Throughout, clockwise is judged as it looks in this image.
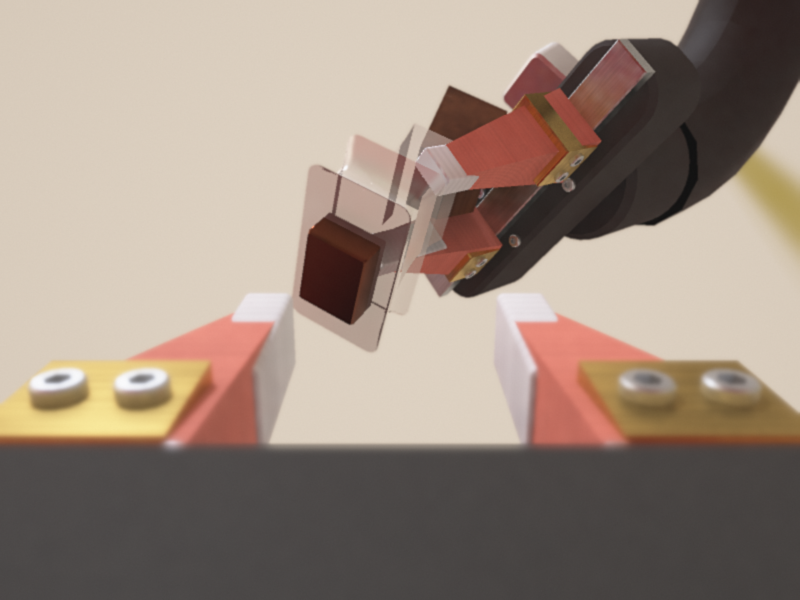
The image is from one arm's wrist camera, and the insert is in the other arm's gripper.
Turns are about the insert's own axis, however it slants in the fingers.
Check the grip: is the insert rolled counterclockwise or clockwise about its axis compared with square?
Counterclockwise

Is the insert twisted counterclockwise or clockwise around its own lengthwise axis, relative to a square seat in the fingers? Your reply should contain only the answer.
Counterclockwise
